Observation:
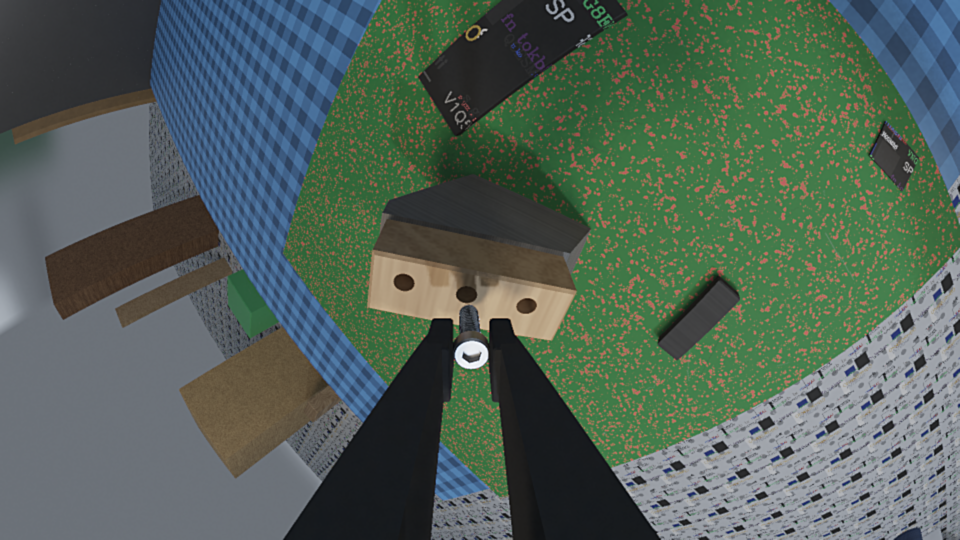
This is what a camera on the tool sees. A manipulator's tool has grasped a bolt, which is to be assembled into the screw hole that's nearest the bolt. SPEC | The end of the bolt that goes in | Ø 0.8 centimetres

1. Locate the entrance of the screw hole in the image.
(466, 294)
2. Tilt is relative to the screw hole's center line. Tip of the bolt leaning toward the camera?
No
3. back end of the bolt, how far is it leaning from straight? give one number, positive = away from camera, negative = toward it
-13°
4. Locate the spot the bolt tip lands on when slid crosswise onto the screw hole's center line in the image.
(466, 306)
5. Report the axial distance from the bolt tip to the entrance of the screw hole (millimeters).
7.6 mm
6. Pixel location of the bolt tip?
(468, 312)
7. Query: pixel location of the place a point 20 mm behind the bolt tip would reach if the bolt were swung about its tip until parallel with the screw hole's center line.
(468, 348)
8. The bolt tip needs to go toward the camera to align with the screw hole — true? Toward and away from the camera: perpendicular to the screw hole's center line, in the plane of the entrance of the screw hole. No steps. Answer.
Yes
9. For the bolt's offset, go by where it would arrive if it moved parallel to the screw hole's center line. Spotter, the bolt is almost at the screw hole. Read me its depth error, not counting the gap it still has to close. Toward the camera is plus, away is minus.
-3.3 mm
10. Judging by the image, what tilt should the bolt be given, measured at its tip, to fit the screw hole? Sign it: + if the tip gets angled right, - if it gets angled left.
2°
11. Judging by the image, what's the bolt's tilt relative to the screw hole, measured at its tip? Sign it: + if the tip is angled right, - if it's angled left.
-2°
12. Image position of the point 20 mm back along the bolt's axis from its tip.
(470, 339)
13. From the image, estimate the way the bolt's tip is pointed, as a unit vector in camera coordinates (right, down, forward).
[-0.06, -0.36, 0.93]
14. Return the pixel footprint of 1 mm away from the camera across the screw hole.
1.9
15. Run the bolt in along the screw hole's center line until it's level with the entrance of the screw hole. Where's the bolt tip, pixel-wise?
(468, 301)
